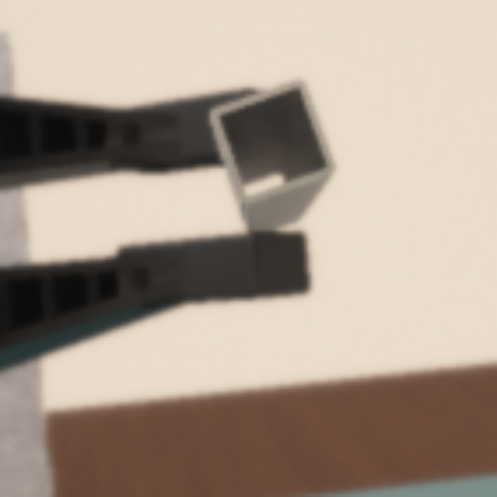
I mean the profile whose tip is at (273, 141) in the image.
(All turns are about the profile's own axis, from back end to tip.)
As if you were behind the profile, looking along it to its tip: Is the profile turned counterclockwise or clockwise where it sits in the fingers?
clockwise
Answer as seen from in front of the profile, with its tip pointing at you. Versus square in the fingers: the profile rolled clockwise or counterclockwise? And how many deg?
counterclockwise, 15 degrees
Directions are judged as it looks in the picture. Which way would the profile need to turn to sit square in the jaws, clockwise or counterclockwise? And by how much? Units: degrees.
clockwise, 15 degrees
